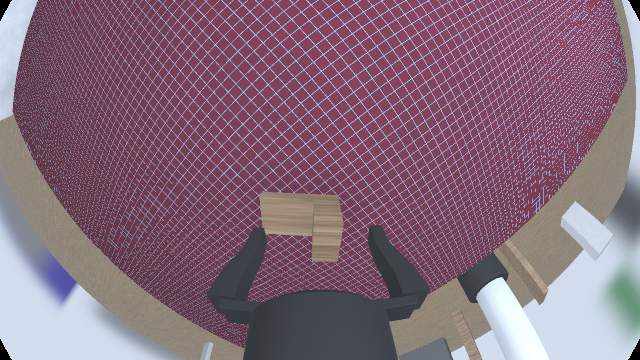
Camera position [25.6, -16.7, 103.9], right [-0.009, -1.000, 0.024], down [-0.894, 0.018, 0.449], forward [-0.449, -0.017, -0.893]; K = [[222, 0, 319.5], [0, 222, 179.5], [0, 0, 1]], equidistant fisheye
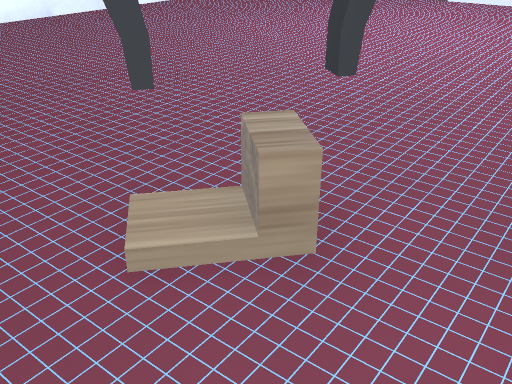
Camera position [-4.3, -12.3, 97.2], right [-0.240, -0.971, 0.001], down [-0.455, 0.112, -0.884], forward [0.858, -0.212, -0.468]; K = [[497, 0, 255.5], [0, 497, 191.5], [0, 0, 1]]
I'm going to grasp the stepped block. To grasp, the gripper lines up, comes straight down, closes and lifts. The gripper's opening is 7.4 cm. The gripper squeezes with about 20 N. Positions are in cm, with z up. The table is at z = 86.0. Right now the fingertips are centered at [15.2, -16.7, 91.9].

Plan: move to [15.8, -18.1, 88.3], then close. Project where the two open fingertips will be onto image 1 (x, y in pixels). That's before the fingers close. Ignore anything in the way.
[289, 201] and [377, 199]

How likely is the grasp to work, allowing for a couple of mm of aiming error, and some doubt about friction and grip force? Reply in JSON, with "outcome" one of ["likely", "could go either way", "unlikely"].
{"outcome": "unlikely"}

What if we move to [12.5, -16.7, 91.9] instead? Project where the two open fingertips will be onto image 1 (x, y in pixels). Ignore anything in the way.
[271, 261] and [364, 259]

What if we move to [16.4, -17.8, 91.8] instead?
[279, 221] and [386, 218]

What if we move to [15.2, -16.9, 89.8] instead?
[273, 218] and [366, 216]

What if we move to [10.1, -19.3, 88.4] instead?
[306, 251] and [380, 247]
